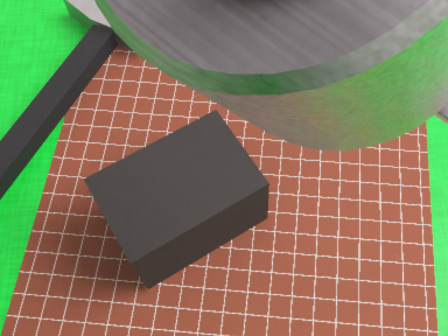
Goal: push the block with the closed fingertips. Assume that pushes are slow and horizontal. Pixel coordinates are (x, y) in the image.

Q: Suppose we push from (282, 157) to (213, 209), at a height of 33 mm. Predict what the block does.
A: It slides, and turns clockwise by about 20° (seen from above).
